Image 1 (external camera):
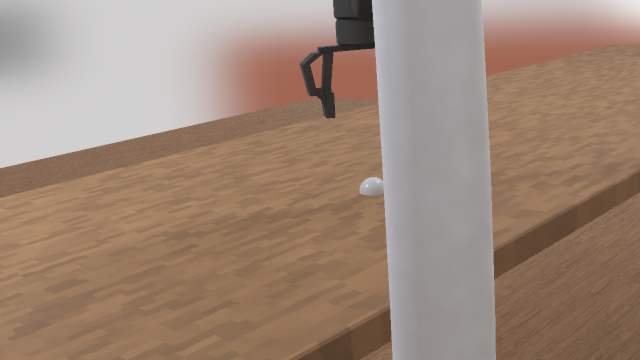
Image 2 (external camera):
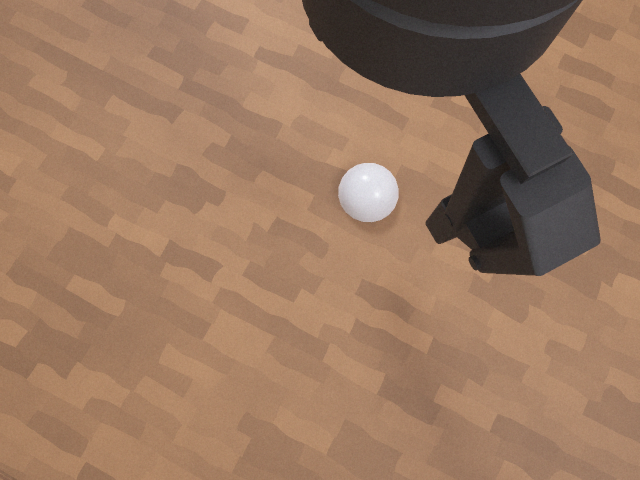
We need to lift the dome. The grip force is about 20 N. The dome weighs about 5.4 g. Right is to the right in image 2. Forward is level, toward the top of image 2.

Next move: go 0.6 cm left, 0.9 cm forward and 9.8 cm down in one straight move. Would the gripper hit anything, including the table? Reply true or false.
true
